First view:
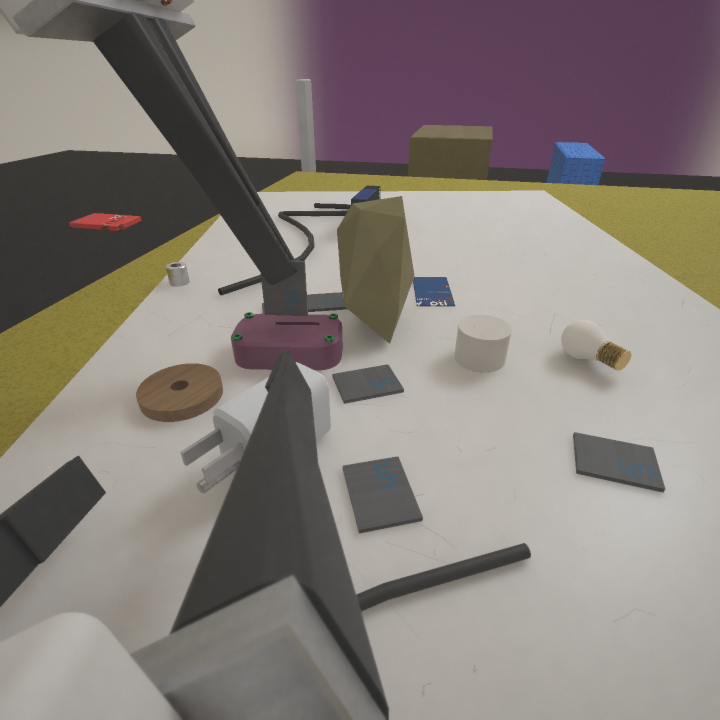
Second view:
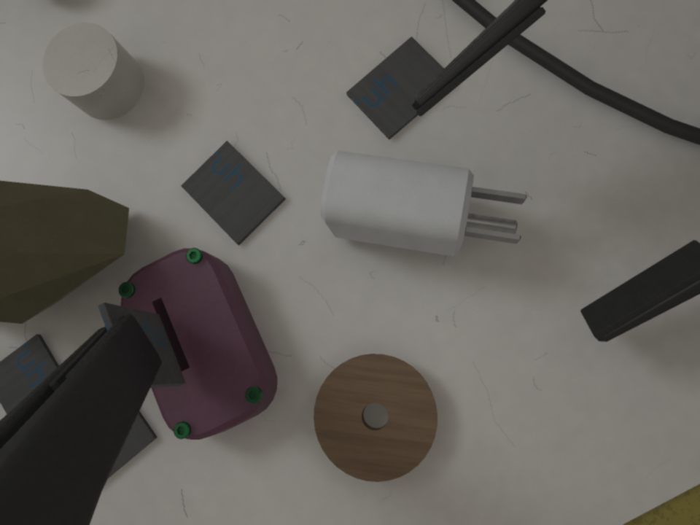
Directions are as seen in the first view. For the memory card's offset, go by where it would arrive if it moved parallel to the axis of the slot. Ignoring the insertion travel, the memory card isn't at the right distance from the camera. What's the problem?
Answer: It's too far from the camera.
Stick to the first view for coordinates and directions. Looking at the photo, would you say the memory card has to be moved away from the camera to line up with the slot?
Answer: No
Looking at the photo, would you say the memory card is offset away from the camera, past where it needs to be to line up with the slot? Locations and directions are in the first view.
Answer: Yes
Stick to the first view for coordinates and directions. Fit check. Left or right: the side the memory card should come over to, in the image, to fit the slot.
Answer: Right
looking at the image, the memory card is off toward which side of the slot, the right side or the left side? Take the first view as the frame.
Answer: the left side
